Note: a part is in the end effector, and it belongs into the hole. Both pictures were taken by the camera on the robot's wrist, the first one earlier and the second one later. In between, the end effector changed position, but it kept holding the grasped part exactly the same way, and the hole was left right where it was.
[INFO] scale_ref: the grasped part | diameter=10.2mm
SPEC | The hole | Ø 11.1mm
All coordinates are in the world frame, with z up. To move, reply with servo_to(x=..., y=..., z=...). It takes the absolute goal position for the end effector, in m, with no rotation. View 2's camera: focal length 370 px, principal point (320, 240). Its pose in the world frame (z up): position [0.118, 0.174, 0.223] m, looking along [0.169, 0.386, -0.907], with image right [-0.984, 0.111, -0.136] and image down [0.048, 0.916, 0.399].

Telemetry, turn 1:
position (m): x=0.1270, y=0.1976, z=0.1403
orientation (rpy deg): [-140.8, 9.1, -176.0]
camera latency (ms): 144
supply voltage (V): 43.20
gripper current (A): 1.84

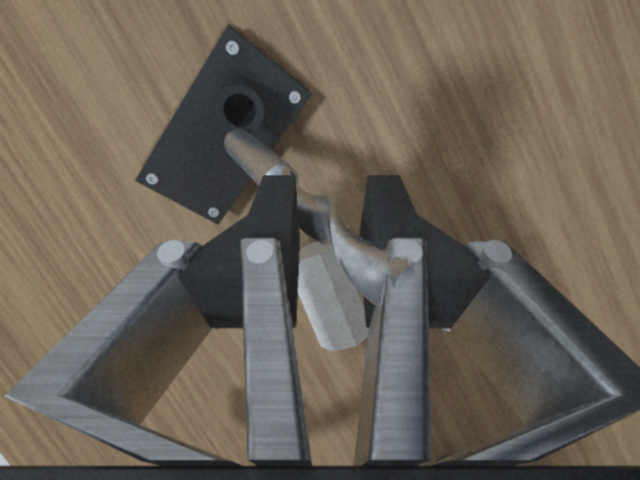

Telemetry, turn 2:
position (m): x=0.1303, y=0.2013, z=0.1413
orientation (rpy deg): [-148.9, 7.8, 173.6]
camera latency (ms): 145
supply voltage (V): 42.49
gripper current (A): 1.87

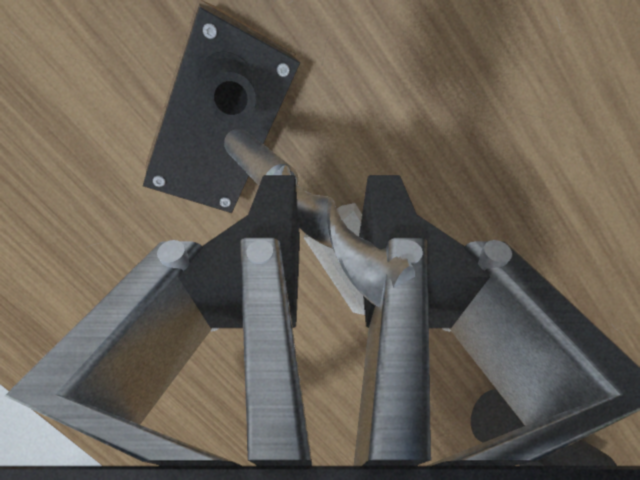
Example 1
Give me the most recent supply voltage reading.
42.49 V
